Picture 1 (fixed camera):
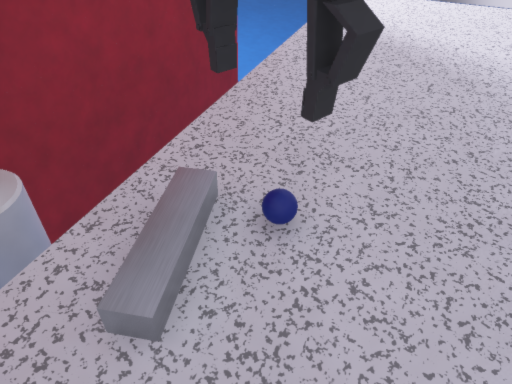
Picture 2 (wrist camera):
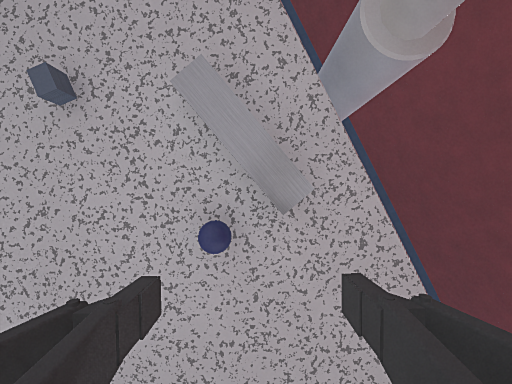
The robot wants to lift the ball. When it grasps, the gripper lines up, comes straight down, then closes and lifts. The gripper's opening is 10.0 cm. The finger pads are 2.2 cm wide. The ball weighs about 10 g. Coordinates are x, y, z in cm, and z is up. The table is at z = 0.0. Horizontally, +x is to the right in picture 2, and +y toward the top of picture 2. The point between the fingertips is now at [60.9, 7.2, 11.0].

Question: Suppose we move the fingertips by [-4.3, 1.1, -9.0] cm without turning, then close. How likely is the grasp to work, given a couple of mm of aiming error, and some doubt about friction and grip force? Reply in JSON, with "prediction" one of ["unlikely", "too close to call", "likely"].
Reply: {"prediction": "too close to call"}

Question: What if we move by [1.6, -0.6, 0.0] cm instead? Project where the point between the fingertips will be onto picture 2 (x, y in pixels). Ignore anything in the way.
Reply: [279, 304]

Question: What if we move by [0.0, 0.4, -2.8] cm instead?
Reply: [252, 268]
